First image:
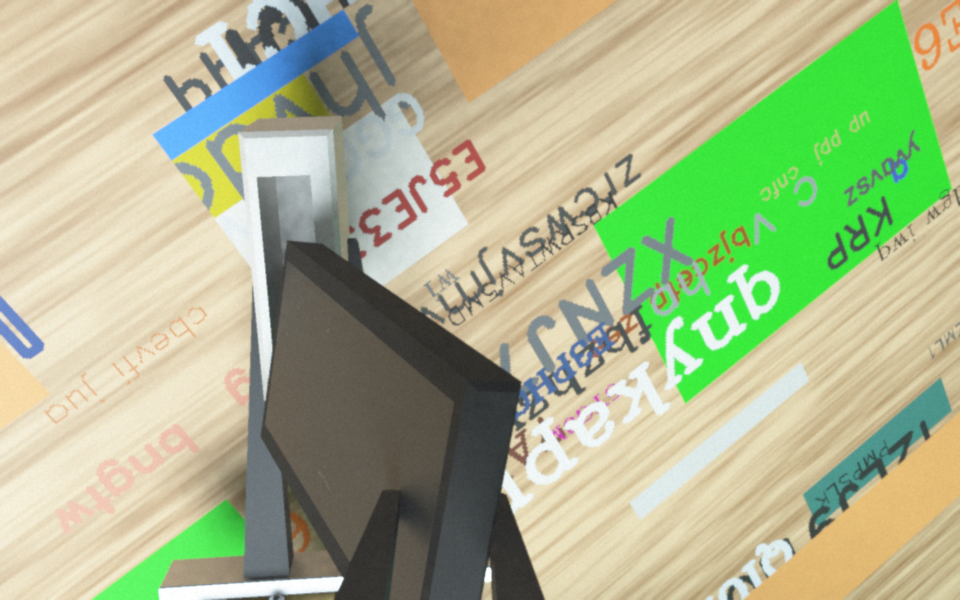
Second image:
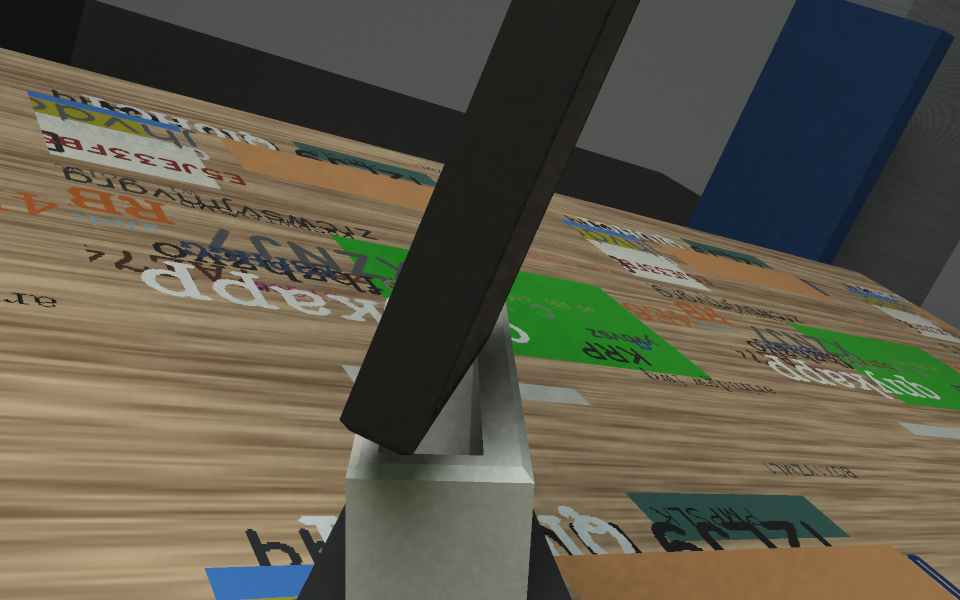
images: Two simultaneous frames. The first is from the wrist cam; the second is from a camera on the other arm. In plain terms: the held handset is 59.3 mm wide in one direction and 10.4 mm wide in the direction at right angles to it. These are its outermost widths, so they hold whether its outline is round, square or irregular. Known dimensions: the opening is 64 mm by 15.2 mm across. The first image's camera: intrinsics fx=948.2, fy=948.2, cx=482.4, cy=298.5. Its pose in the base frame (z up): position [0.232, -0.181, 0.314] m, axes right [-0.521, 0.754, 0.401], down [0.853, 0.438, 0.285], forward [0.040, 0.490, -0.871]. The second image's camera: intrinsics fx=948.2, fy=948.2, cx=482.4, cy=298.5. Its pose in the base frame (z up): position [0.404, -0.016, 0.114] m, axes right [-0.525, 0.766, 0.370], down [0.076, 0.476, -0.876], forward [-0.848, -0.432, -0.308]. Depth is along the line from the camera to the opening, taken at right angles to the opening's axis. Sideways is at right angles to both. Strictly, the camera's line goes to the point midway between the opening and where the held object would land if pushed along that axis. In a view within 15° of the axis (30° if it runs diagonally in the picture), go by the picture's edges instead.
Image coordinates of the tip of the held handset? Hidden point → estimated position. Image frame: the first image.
[289, 339]

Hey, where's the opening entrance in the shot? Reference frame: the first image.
[292, 284]

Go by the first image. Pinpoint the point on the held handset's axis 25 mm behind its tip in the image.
[312, 365]

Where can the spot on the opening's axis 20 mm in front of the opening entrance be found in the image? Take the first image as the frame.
[284, 304]

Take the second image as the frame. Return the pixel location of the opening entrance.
[435, 369]

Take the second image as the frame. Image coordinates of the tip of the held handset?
[424, 379]

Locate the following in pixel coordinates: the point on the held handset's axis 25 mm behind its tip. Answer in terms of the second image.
[486, 237]

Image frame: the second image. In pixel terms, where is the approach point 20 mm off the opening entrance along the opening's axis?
[438, 259]

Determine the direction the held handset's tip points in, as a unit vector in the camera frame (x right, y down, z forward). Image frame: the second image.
[-0.39, 0.88, 0.26]

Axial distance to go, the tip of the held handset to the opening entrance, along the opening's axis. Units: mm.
4.6 mm

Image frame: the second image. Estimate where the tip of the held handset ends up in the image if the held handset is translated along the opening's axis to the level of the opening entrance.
[423, 406]

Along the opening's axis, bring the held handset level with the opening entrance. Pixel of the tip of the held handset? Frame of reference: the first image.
[291, 334]

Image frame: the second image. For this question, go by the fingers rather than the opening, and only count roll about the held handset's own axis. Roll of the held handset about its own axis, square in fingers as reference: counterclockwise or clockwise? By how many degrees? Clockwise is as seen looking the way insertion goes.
8° clockwise

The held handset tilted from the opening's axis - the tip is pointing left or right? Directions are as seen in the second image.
left

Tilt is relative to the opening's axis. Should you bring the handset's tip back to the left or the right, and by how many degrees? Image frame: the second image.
The right, 20°

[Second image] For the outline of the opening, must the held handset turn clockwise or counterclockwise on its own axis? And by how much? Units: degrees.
12° counterclockwise

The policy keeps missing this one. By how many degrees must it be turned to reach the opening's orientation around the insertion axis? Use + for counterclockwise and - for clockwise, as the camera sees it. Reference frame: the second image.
12°

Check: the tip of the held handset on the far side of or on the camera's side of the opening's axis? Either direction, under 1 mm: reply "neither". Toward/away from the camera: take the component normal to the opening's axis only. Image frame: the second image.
camera's side

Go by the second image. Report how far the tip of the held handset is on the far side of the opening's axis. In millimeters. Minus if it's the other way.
-15.5

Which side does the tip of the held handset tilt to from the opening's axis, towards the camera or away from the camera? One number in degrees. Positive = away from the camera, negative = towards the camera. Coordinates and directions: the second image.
0

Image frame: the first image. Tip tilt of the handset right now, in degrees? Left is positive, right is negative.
+18°

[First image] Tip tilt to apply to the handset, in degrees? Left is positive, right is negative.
-18°
